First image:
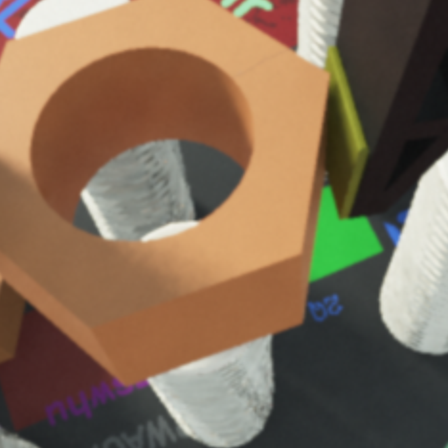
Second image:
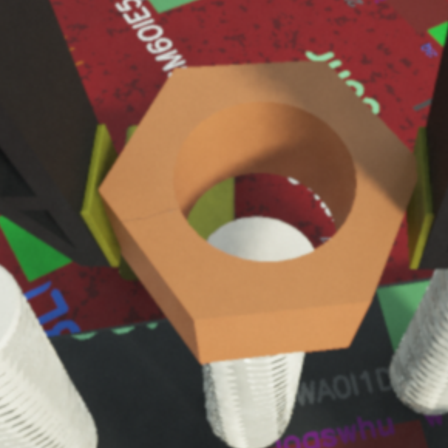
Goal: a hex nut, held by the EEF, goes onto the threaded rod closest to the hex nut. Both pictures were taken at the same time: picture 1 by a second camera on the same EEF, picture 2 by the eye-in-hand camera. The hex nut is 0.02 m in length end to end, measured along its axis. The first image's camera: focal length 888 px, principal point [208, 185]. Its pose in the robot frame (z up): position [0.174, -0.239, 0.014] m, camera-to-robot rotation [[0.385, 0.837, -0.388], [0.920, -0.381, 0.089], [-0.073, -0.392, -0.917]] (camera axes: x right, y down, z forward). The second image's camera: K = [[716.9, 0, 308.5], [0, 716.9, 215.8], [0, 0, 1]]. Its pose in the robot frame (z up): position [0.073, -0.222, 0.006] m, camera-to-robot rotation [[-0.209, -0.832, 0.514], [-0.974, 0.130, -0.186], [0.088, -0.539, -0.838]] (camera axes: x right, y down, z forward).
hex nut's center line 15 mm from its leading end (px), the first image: [149, 162]
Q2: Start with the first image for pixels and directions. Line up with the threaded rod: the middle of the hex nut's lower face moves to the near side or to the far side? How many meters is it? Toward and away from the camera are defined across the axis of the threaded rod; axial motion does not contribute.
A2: near side, 0.0048 m
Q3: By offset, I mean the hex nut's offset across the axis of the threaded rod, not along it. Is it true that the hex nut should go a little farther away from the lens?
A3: No
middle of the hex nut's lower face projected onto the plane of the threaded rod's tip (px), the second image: [257, 290]
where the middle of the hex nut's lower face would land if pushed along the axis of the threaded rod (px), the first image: [181, 264]
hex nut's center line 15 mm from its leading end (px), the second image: [264, 195]
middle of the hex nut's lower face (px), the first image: [167, 221]
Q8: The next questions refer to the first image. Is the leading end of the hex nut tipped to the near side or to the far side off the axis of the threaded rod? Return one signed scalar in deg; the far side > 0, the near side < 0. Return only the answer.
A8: -6
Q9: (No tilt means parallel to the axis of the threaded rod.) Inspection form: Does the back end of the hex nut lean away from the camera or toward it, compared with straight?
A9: The back end leans 6° away from the camera.
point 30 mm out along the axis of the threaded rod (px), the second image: [263, 172]
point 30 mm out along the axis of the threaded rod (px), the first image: [163, 222]
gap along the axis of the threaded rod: 0.0181 m
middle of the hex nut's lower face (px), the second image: [261, 239]
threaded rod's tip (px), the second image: [257, 267]
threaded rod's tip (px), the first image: [188, 294]
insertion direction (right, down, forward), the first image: [0.07, 0.39, 0.92]
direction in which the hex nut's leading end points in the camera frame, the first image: [0.10, 0.48, 0.87]
